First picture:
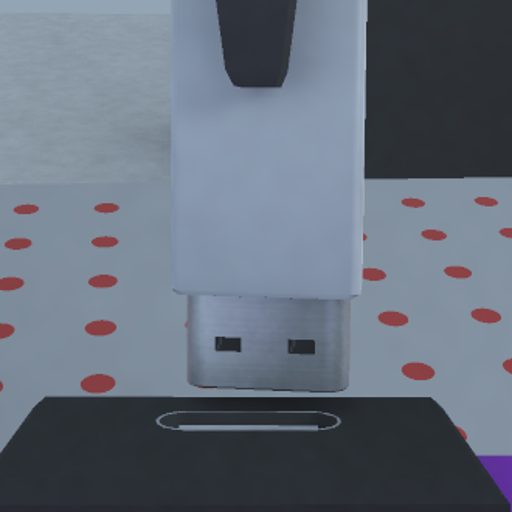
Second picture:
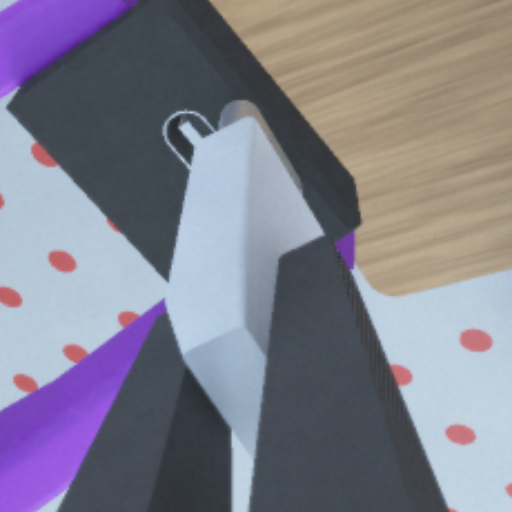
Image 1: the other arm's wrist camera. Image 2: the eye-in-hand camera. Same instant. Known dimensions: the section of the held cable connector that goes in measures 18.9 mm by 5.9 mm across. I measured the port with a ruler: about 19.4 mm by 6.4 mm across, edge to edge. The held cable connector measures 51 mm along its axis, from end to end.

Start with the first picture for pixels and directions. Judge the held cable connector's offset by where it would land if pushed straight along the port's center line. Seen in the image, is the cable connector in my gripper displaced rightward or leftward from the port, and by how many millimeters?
Rightward, 2.0 mm

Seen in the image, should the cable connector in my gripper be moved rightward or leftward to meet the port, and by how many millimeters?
Leftward, 2.0 mm

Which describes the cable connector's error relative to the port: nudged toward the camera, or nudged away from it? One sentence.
It's nudged away from the camera.
